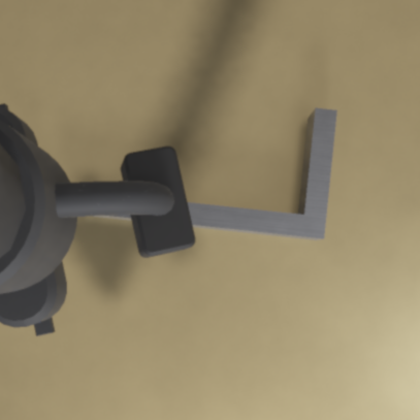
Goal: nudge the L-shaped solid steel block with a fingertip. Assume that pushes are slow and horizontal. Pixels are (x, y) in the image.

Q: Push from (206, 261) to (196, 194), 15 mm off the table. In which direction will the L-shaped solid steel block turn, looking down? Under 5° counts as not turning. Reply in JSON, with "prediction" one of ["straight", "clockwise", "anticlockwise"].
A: {"prediction": "clockwise"}
